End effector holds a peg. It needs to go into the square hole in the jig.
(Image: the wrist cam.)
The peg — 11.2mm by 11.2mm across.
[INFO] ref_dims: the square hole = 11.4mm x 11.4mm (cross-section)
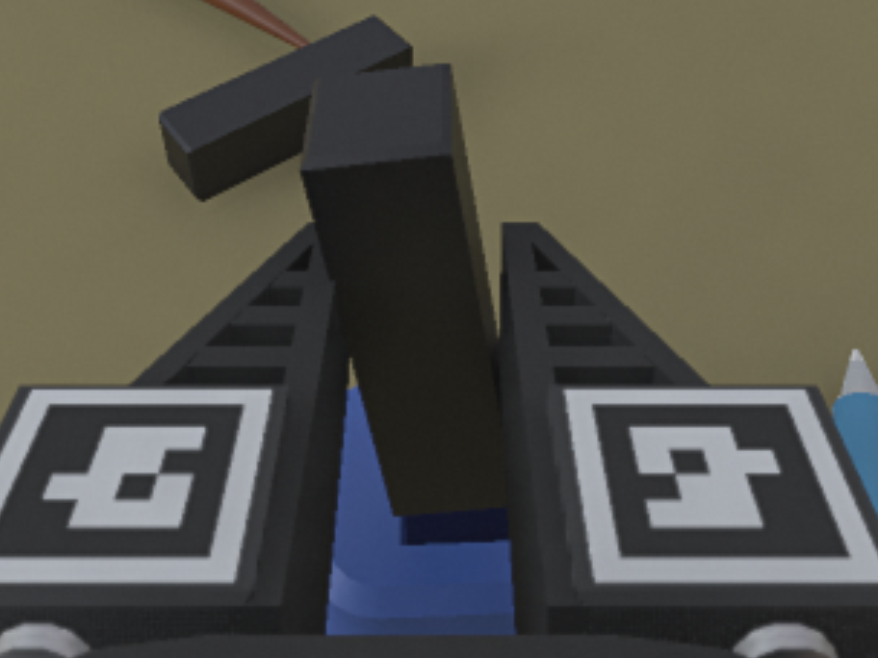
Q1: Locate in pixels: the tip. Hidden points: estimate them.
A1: (455, 462)
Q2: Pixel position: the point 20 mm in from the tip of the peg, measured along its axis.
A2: (422, 312)
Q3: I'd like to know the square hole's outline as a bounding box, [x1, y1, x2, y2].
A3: [399, 435, 519, 545]
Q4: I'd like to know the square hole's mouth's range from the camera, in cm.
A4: 13.0 cm
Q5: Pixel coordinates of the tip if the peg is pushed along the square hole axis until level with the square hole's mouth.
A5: (456, 513)
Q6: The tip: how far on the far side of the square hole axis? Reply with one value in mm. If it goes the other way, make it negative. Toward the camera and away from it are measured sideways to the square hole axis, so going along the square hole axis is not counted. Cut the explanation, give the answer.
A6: -2.7
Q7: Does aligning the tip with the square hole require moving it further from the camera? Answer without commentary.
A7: yes
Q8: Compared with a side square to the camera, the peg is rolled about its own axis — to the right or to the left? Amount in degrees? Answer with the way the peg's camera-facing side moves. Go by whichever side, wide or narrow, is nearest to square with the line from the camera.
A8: 10° left
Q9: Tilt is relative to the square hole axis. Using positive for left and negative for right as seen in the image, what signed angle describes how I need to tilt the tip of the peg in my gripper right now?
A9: 7°
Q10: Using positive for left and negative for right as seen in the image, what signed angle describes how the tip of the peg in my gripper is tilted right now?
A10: -7°
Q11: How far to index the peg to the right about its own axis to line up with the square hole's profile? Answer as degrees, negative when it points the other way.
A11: +2
